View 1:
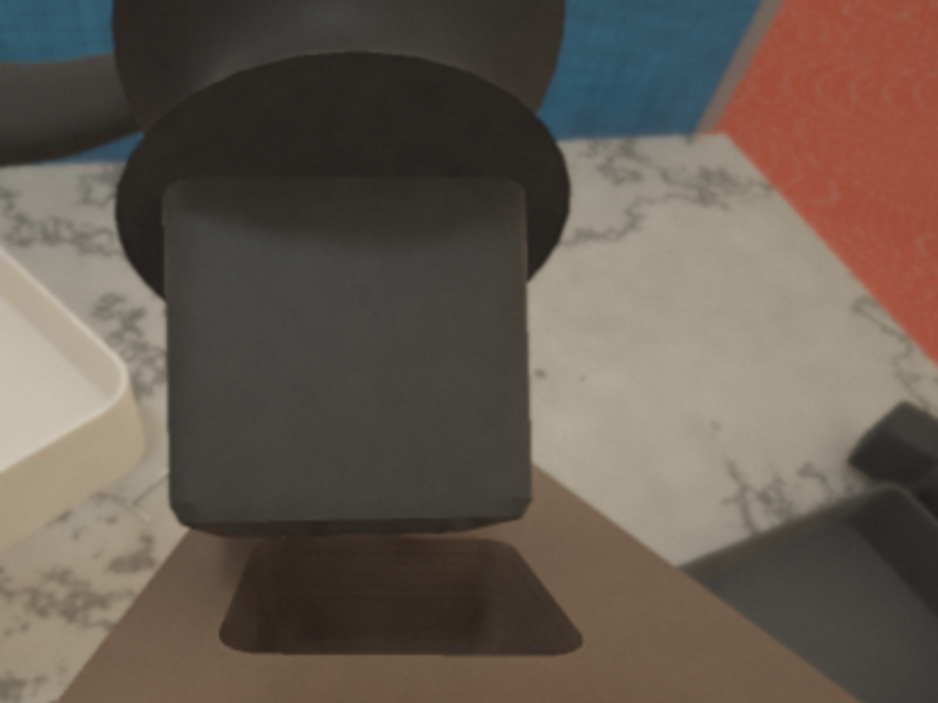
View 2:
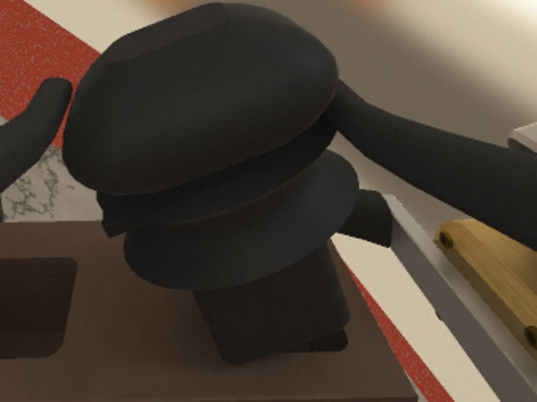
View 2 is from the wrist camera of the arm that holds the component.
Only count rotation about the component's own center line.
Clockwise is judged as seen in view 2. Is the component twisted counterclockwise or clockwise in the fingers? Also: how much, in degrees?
Counterclockwise, 3°
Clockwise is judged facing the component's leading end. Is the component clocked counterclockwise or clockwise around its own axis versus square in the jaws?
Clockwise
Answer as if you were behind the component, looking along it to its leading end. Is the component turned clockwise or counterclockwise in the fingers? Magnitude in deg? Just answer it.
Counterclockwise, 3°
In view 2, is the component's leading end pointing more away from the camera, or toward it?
Away
